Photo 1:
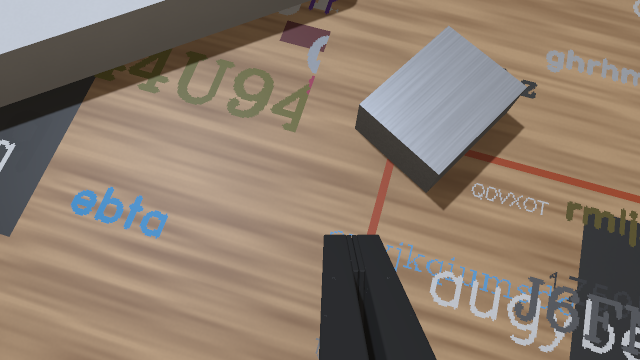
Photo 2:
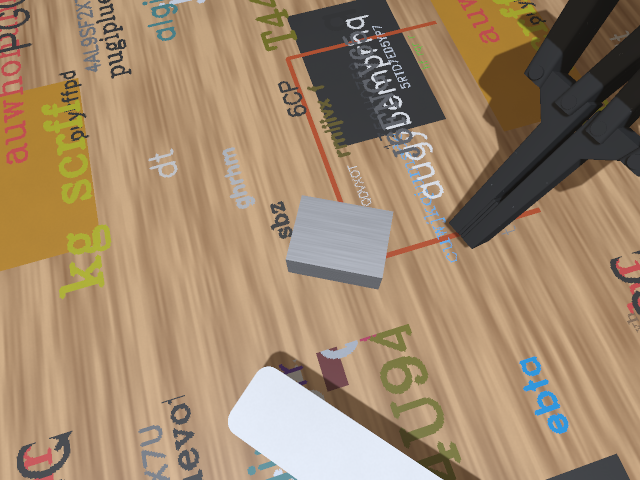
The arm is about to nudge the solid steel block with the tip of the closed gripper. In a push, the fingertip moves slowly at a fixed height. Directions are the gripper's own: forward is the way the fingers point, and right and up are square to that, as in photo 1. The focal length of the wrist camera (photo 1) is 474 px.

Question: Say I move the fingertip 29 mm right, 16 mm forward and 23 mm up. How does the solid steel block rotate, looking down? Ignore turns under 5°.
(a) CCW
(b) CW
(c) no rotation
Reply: a

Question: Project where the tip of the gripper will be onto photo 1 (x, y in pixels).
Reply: (449, 166)

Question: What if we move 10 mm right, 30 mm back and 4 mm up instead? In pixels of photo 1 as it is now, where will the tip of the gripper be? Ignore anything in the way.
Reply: (411, 311)

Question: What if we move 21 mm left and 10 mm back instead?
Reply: (267, 283)
